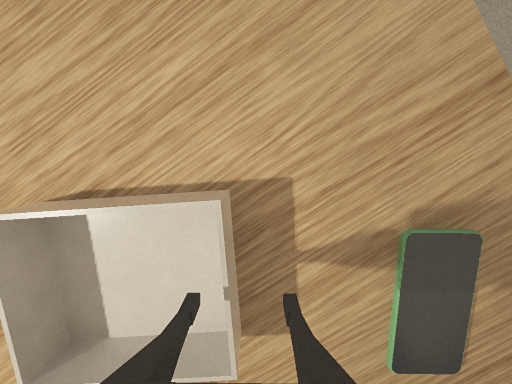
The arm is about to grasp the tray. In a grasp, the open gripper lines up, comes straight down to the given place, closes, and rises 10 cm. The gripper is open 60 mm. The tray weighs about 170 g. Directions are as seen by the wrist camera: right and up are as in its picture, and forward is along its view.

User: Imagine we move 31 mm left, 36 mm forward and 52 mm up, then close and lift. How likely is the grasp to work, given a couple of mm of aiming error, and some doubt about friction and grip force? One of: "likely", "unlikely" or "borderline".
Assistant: likely

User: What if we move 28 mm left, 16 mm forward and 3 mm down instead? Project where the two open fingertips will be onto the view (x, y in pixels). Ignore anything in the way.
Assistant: (170, 293) and (245, 293)

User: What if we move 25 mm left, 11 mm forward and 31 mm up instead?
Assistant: (172, 252) and (249, 252)
